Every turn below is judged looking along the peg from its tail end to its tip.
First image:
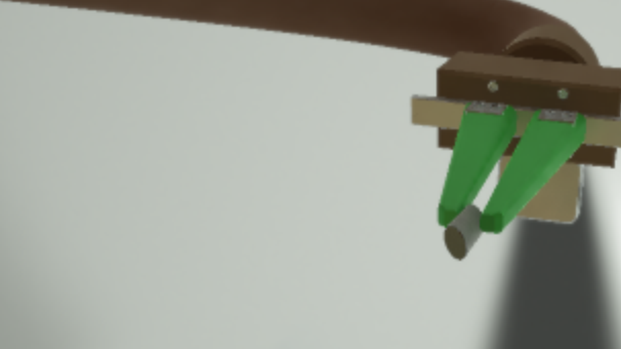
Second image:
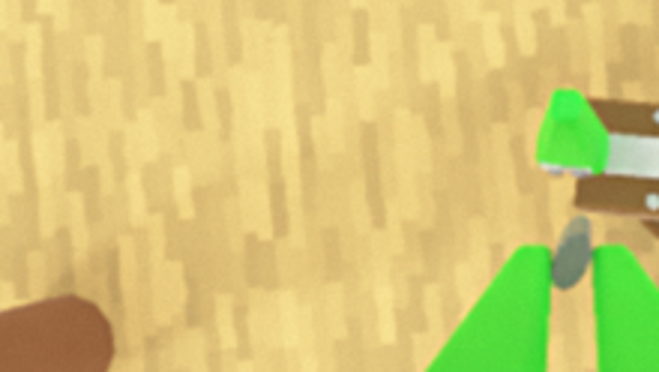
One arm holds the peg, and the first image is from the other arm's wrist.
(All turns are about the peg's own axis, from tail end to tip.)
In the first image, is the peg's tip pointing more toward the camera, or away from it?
Toward

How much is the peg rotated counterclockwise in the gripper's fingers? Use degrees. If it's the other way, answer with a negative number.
-24
